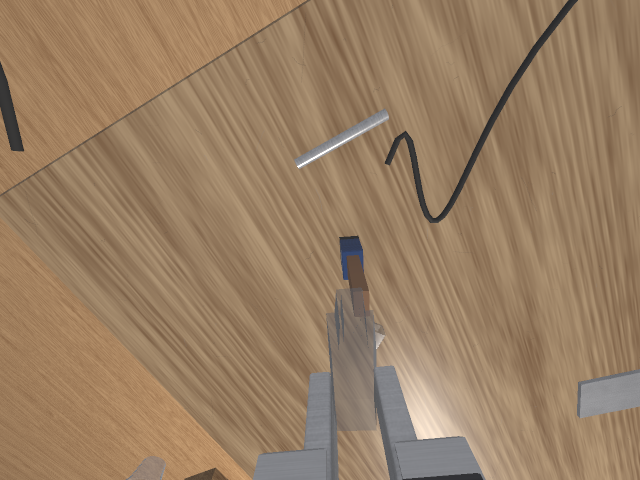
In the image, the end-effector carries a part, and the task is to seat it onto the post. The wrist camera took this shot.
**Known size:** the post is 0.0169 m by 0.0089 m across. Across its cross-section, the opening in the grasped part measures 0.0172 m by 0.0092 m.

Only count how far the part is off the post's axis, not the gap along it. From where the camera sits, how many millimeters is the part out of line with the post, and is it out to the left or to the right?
6 mm, to the left
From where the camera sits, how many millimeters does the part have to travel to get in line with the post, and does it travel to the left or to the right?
6 mm, to the right
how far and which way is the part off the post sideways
6 mm left
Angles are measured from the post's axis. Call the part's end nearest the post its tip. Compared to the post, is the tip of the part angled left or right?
Right.
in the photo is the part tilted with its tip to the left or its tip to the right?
right
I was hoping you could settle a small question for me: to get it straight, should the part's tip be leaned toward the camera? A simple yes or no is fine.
Yes
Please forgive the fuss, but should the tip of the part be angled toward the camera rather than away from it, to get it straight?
Yes
